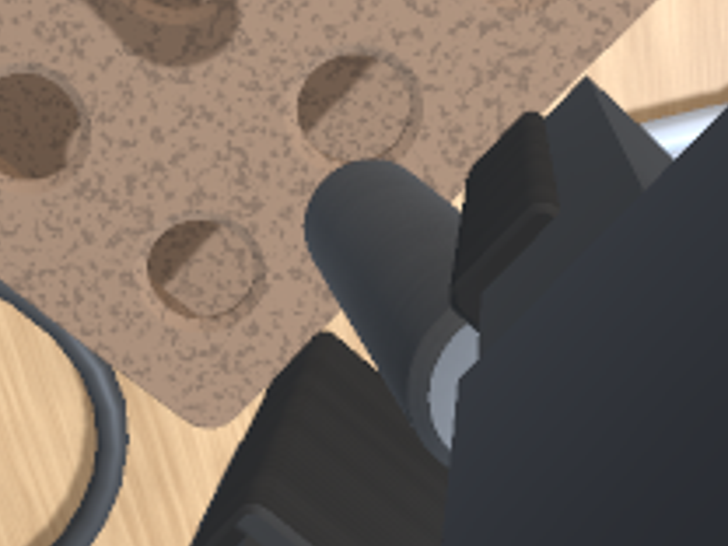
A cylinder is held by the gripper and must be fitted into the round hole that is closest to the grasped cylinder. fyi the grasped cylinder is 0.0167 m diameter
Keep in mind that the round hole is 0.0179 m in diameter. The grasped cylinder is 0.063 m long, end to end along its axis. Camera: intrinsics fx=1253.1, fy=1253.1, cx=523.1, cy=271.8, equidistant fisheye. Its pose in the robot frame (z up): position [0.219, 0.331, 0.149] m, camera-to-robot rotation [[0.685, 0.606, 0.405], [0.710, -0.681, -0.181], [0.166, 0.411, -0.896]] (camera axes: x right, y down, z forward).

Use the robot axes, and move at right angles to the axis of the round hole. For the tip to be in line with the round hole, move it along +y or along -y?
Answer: +y
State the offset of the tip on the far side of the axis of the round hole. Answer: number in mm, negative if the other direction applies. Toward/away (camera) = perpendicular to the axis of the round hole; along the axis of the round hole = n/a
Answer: 2.0
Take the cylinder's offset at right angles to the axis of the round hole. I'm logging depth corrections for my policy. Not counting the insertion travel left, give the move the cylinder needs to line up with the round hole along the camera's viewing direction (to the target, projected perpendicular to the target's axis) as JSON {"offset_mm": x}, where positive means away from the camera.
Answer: {"offset_mm": -2.0}
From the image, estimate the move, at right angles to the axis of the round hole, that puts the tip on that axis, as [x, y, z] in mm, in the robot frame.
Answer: [-1.5, 1.4, 0.0]
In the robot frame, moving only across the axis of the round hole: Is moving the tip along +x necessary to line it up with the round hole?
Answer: no
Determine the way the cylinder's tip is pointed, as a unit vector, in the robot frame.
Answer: [0.02, -0.21, -0.98]
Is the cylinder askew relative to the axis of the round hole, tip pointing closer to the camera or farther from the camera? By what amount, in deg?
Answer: farther, 9°
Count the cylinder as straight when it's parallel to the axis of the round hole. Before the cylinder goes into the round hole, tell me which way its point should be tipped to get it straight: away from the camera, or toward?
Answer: Toward
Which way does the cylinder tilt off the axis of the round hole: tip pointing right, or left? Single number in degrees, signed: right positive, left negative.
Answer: -9
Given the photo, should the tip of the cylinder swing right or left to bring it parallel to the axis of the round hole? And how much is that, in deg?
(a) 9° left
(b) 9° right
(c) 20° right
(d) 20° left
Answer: b
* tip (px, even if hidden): (367, 222)
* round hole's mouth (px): (353, 111)
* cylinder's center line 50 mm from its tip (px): (471, 341)
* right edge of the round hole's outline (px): (410, 103)
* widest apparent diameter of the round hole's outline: 114 px
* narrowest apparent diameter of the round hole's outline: 108 px
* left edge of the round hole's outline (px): (297, 119)
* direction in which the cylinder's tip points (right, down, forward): [-0.30, -0.24, 0.92]
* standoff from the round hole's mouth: 41.1 mm
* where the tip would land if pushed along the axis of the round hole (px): (354, 123)
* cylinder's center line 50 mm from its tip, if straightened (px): (398, 432)
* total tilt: 12°
